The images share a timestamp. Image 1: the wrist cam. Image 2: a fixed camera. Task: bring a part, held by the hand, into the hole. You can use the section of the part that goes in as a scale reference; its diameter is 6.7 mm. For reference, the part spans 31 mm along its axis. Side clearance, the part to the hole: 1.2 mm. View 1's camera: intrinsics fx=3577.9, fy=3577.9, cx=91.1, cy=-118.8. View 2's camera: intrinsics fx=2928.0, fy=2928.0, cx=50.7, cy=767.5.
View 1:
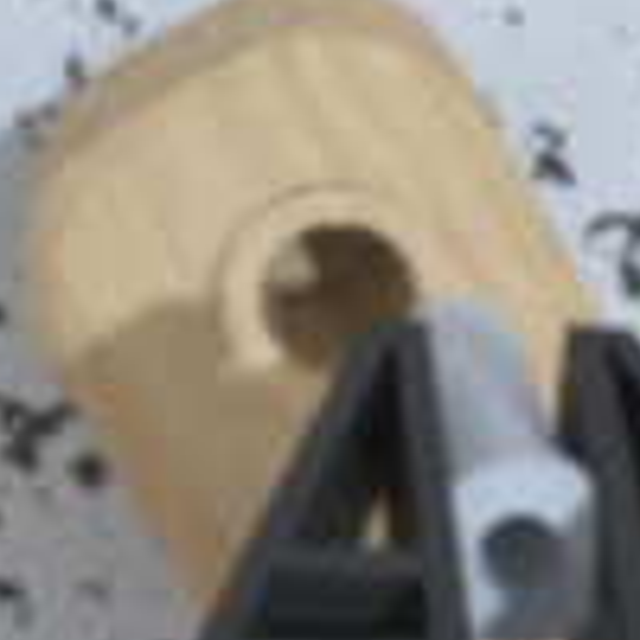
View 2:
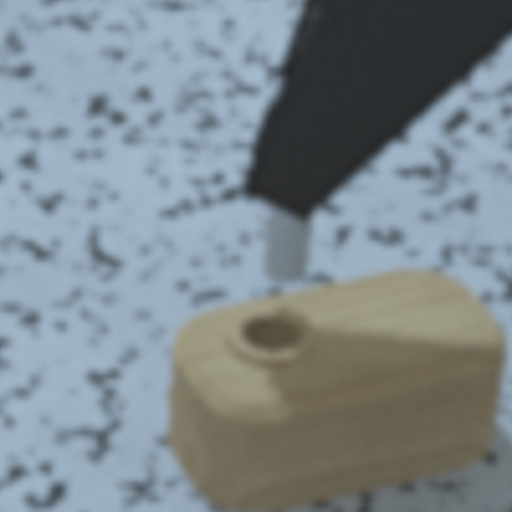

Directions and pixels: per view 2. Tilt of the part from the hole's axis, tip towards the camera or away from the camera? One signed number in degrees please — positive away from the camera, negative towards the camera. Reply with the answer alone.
0
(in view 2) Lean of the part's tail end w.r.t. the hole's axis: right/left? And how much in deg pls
0 deg
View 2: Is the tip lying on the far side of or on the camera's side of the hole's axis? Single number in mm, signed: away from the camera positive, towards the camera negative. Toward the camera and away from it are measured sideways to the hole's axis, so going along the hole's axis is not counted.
+6.1
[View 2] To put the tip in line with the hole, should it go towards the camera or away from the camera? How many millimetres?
towards, 6.1 mm
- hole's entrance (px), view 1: [337, 301]
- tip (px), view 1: [457, 354]
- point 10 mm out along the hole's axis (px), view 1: [348, 353]
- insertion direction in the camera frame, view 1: [0.01, -0.17, 0.99]
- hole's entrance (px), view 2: [271, 332]
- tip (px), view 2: [285, 271]
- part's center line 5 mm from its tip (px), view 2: [287, 244]
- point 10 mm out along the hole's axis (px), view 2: [276, 278]
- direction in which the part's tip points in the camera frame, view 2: [-0.02, 0.70, 0.71]
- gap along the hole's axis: 7.1 mm
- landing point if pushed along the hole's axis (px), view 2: [282, 309]
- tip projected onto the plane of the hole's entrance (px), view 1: [446, 317]
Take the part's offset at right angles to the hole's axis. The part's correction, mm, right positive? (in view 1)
-5.7 mm
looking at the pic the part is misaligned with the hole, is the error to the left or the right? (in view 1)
to the right
